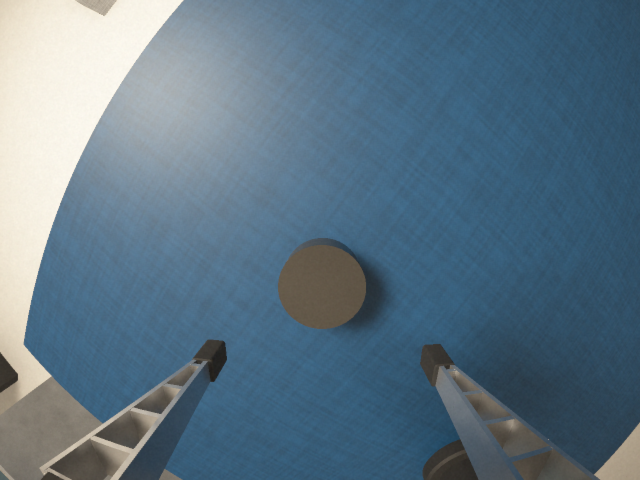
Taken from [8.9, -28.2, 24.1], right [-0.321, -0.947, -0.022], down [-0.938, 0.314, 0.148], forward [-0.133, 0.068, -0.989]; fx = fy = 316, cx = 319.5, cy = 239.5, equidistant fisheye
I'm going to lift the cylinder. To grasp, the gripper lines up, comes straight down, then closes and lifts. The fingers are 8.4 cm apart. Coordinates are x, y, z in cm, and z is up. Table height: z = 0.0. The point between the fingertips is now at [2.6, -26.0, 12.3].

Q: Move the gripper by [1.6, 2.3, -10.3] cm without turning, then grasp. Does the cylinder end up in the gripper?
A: No.

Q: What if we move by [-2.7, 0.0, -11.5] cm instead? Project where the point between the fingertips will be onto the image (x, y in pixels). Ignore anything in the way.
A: [336, 313]

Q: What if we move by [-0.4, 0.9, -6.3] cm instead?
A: [312, 315]

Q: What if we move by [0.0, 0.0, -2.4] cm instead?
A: [324, 332]

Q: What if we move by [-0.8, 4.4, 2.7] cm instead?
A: [221, 430]
